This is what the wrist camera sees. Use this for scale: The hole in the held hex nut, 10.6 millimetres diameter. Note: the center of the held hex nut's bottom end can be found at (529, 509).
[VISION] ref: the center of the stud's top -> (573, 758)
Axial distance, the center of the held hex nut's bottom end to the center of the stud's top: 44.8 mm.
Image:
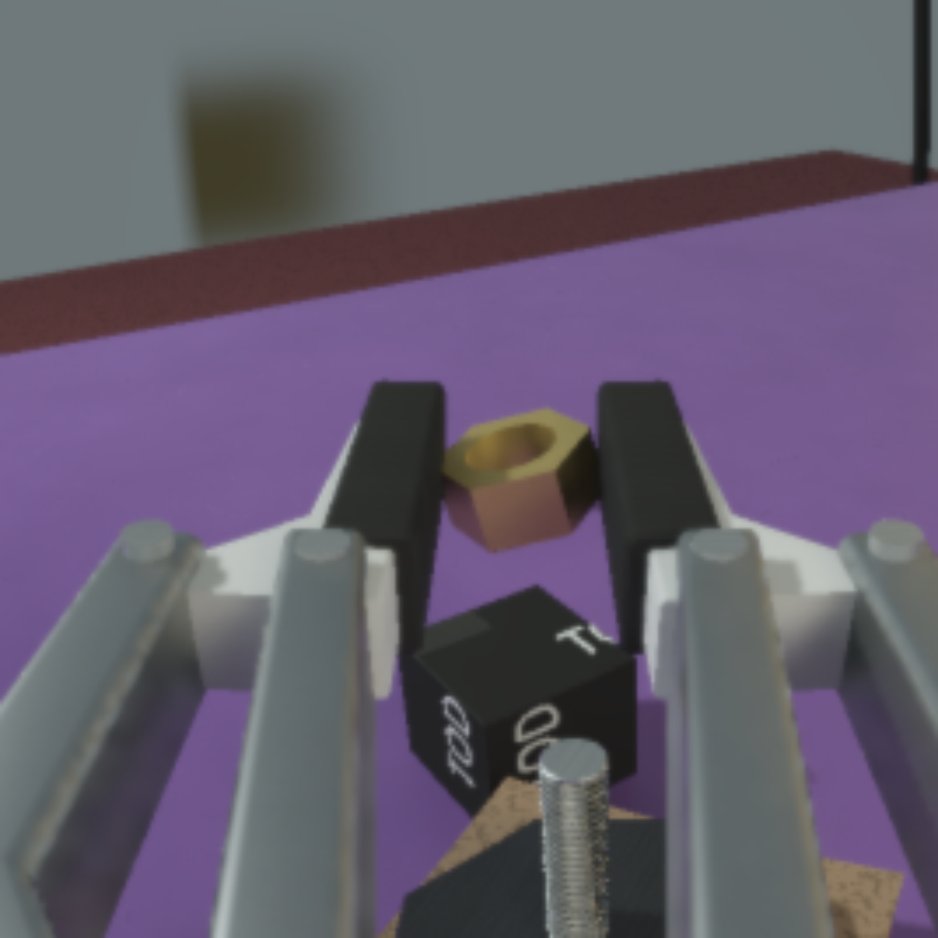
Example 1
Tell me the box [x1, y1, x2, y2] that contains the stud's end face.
[539, 737, 607, 781]
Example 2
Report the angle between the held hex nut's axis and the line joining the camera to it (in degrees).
61
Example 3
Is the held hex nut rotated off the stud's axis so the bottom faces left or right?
right
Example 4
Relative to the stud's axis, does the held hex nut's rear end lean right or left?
left
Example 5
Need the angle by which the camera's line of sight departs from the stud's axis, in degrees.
48
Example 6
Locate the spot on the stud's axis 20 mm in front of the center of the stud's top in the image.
(570, 647)
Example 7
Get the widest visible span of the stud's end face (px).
68
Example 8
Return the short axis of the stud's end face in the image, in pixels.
44
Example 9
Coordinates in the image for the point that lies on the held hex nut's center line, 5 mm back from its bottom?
(518, 473)
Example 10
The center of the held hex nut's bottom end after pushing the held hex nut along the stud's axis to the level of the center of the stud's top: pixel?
(543, 790)
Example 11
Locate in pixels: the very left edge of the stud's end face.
(539, 760)
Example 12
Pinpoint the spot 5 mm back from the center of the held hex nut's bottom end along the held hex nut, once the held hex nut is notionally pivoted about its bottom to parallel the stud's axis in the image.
(527, 471)
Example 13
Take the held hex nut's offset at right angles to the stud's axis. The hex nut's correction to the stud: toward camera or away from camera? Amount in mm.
Away from camera, 6.3 mm.
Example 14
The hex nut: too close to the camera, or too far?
Too close
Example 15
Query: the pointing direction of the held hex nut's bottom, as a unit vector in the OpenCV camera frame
[0.25, 0.93, 0.26]
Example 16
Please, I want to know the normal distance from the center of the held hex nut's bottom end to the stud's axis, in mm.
7.7
